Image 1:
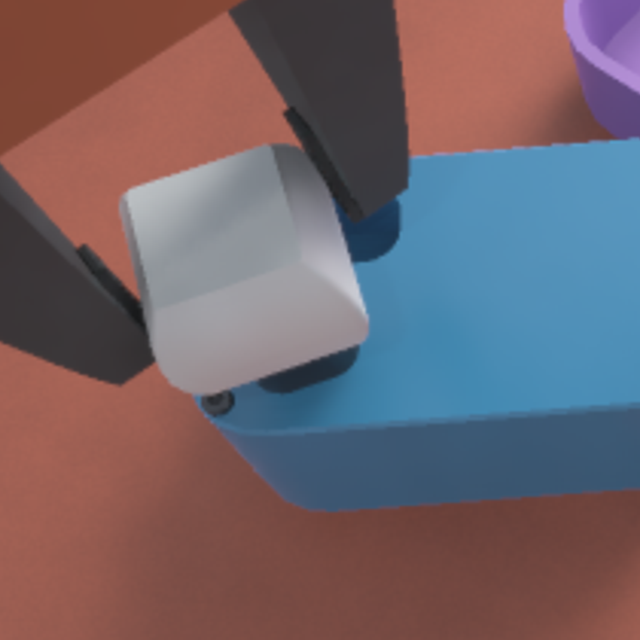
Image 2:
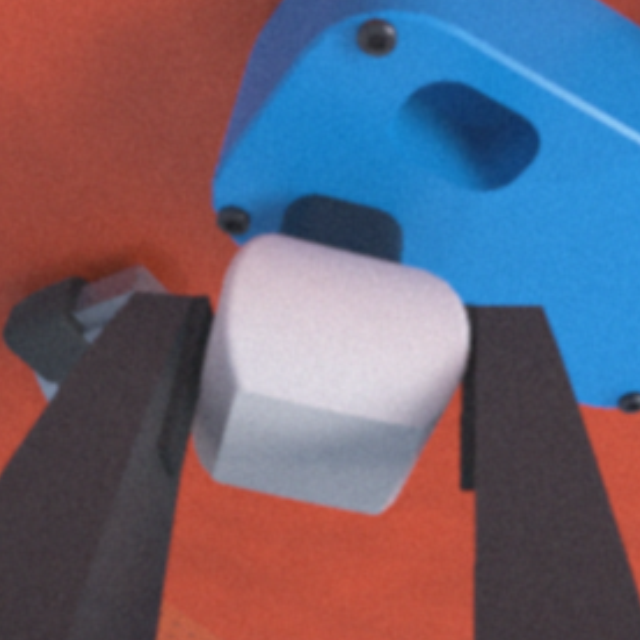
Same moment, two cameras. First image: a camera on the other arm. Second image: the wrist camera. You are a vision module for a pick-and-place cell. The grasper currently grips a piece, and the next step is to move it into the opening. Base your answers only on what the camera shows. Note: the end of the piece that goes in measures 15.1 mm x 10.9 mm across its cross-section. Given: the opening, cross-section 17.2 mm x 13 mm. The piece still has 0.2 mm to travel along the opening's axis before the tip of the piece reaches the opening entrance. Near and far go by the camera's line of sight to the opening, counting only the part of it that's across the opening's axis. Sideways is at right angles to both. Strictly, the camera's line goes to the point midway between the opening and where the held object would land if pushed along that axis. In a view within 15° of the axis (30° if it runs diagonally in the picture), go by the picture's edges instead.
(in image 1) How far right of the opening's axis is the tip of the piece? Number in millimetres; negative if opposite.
-14
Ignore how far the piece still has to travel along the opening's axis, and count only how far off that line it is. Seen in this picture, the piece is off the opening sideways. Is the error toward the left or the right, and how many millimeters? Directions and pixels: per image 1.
Toward the left, 14 mm
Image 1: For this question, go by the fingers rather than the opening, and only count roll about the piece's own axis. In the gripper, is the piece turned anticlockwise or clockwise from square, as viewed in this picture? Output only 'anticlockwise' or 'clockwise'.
clockwise
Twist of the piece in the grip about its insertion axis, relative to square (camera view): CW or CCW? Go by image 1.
CW
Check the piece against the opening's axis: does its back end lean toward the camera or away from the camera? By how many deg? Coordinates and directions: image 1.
0°
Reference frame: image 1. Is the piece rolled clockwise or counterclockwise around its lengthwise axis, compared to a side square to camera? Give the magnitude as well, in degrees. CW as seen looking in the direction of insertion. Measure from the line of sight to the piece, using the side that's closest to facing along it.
17° clockwise
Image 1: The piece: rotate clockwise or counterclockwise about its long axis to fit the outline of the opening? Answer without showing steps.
clockwise
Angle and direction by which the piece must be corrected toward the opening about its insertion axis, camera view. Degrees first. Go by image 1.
17° clockwise
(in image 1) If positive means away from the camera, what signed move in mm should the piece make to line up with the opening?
+16 mm
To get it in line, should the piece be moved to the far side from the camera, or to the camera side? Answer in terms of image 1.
To the far side from the camera, 16 mm.
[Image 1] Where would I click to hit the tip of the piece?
[306, 353]
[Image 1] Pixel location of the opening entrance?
[342, 225]
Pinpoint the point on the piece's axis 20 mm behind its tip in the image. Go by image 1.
[254, 282]
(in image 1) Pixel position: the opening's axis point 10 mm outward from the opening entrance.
[320, 187]
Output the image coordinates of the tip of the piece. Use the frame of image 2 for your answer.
[341, 230]
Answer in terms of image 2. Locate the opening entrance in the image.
[465, 138]
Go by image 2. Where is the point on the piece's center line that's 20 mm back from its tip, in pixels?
[325, 355]
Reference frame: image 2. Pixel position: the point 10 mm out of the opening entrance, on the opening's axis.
[465, 197]
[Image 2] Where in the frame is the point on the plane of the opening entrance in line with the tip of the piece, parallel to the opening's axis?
[341, 229]
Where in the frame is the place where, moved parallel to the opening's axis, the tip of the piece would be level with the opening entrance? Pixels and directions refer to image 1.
[306, 354]
